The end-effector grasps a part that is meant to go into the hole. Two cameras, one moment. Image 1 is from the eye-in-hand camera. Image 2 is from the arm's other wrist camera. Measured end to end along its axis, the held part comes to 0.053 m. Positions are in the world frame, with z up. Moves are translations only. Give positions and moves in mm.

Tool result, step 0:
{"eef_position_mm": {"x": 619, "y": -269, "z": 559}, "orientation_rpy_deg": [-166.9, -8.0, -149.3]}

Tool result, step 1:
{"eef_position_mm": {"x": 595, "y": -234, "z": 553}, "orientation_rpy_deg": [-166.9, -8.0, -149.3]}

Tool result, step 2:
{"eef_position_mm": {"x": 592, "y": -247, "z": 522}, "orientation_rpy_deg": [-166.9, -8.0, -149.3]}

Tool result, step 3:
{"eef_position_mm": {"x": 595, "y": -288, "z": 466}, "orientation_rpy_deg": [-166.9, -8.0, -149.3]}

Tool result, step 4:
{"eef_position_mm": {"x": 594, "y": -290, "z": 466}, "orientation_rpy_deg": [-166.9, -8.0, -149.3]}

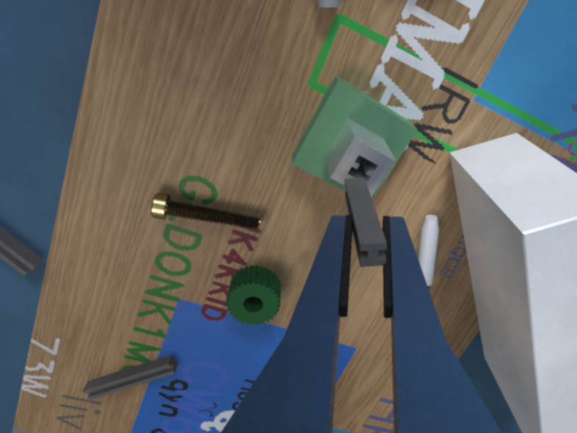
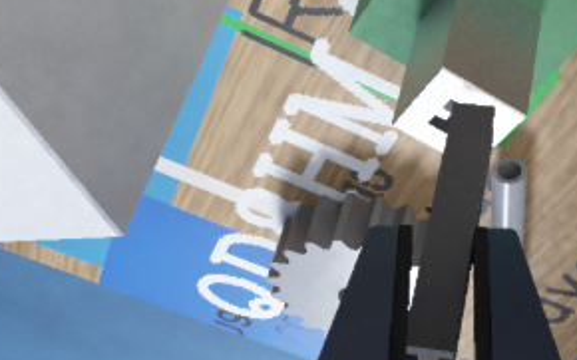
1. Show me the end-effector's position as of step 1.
{"x": 595, "y": -234, "z": 553}
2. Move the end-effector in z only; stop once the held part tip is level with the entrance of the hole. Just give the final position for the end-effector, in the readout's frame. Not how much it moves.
{"x": 594, "y": -290, "z": 462}
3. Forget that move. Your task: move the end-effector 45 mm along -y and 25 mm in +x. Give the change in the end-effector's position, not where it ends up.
{"x": 25, "y": -45, "z": 0}
